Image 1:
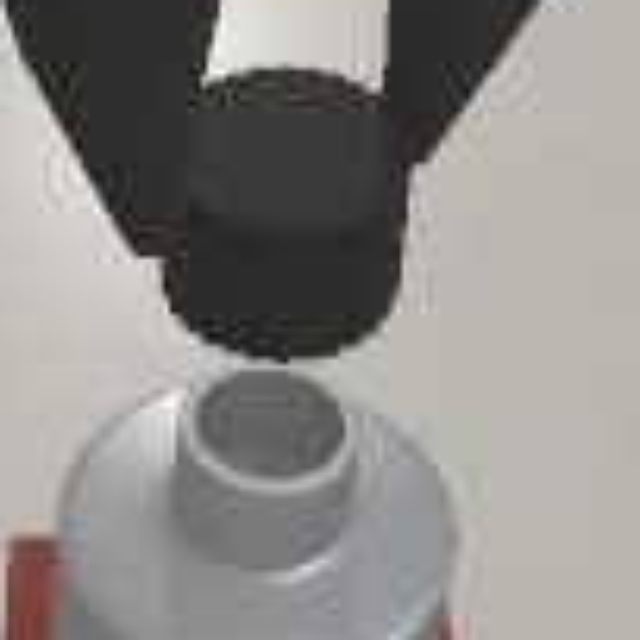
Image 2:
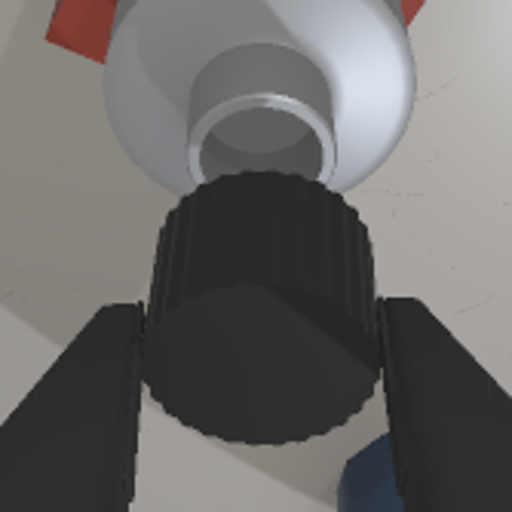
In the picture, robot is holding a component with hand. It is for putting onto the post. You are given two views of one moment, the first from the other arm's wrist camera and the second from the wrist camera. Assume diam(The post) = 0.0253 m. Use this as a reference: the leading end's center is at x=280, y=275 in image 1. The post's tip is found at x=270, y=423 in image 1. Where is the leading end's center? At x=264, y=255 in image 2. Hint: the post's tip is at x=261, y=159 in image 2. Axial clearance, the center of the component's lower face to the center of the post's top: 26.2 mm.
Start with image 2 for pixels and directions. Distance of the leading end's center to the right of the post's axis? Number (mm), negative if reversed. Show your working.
Leading end at x=264, y=255, post at x=261, y=159
Gap along the axis ≈ 26.2 mm
Pushed straight on, it lands at x=261, y=149
Its miss has a component of 0.3 px to the right
Scale that way ≈ 6.05 px/mm
Offset = 0.3 / 6.05 = 0.0 mm
Answer: 0.0
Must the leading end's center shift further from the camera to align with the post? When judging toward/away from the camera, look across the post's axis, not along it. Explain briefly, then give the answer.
Image 2: leading end at x=264, y=255, post at x=261, y=159
Image 1: leading end at x=280, y=275, post at x=270, y=423
Let g be the gap along the axis, d the offset away from image 2's camera, and s the offset to the right in image 2
s ≈ 0.1 mm
In image 2 it looks 14.1 mm out along the axis: 0.6 g + 0.8 d = 14.1
In image 1 it looks 19.1 mm out along the axis: 0.69 g - 0.58 d + 0.44 s = 19.1
Solving: g = 26.0 mm, d = -1.9 mm
Answer: Yes
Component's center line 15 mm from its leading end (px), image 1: x=285, y=191
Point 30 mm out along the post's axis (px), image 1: x=289, y=263
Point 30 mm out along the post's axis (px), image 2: x=265, y=283
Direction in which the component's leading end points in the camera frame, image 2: [0.00, -0.64, 0.77]
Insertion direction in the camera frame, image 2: [-0.04, -0.64, 0.77]
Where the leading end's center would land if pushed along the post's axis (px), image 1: x=263, y=414
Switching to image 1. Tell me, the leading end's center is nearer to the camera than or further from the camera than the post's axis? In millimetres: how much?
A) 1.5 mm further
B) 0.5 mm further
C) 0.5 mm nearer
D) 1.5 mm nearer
A
